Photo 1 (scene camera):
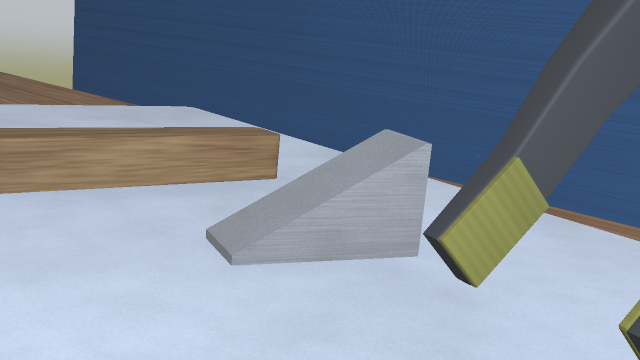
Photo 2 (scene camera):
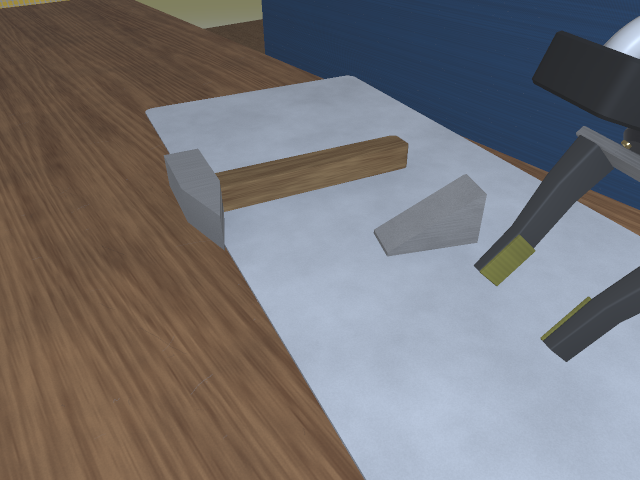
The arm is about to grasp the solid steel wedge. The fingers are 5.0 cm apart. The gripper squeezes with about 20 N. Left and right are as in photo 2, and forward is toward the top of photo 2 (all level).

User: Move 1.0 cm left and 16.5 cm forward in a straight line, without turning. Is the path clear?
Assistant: No.
